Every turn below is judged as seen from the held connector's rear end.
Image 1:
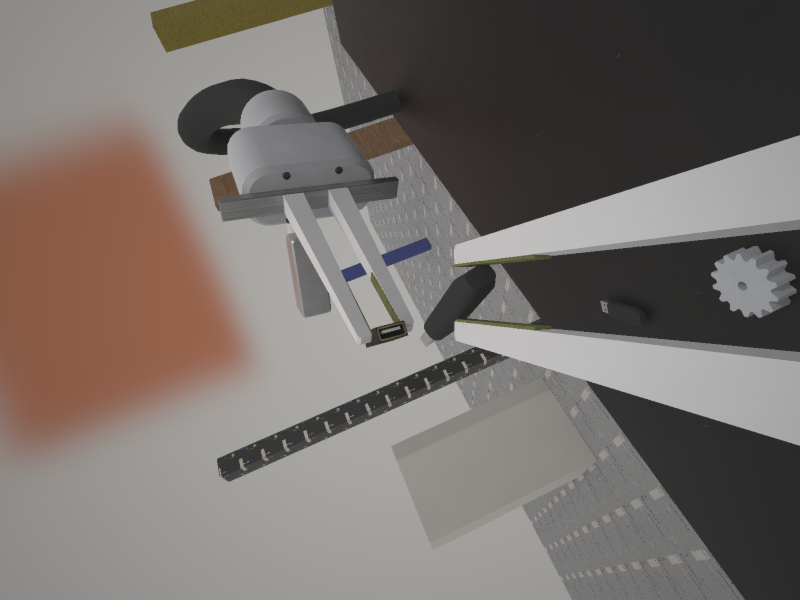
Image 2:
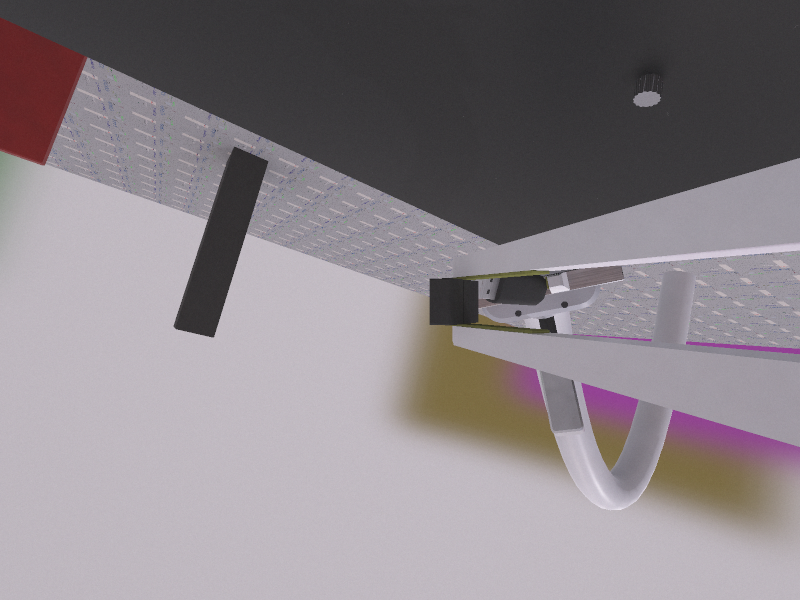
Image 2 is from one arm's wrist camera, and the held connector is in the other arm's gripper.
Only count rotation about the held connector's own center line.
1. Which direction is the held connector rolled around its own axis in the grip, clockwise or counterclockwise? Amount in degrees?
31 deg counterclockwise
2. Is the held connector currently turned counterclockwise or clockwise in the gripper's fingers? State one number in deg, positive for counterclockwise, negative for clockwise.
31
